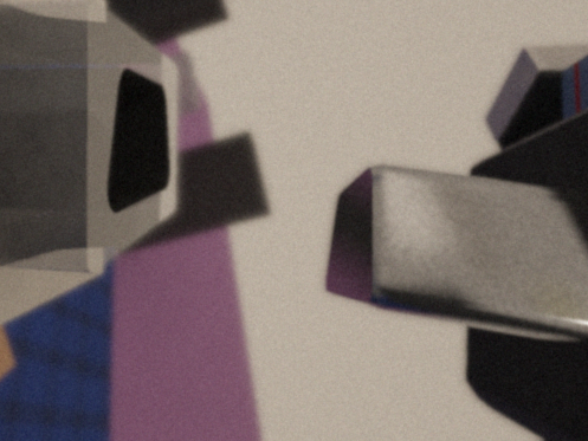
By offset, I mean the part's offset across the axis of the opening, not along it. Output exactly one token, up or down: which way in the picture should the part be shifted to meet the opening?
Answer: up
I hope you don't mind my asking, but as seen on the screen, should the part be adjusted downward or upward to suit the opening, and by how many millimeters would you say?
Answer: Upward, 12.5 mm
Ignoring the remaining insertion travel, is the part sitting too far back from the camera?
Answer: No.
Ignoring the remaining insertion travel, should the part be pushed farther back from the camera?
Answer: Yes.
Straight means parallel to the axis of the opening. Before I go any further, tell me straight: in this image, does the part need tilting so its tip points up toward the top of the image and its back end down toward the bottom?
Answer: No
